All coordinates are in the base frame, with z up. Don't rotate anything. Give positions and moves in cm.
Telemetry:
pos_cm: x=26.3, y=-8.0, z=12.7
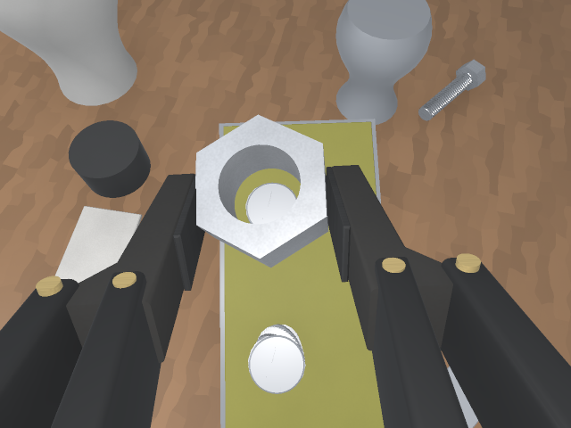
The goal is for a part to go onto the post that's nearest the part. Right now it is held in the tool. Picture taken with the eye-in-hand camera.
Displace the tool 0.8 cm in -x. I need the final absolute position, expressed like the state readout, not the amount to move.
x=25.5, y=-8.0, z=12.7
